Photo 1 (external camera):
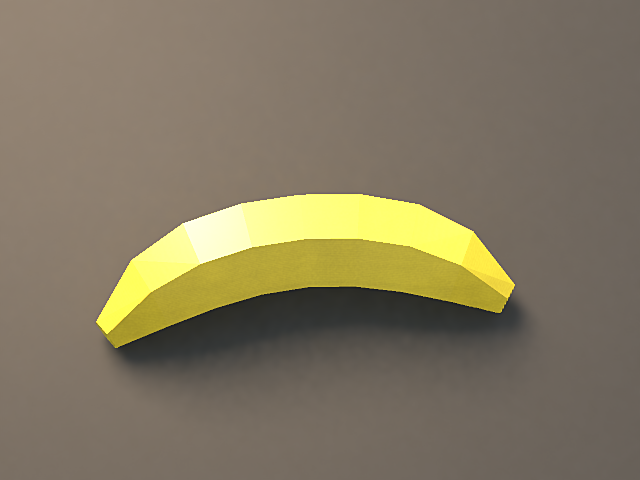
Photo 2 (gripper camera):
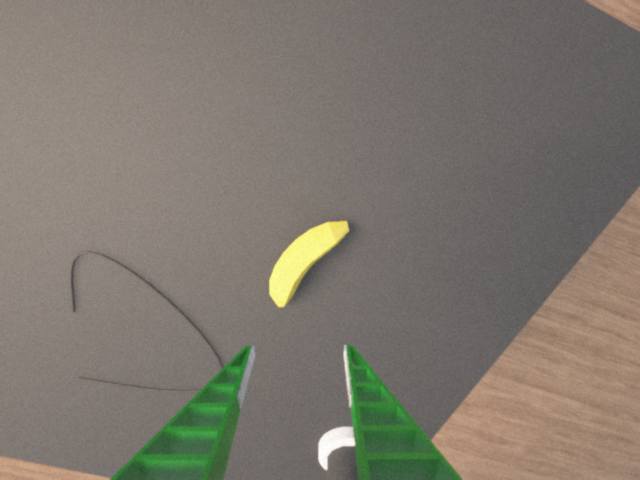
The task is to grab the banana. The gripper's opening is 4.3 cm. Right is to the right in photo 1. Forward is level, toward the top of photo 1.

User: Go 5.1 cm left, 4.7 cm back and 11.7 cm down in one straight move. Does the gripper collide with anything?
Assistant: No
